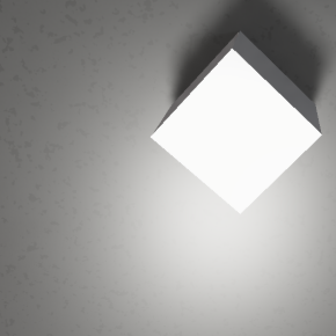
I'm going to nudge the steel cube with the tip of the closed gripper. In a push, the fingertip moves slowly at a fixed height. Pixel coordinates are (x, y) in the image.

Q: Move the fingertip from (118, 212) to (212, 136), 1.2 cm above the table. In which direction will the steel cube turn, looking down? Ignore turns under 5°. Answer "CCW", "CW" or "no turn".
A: no turn
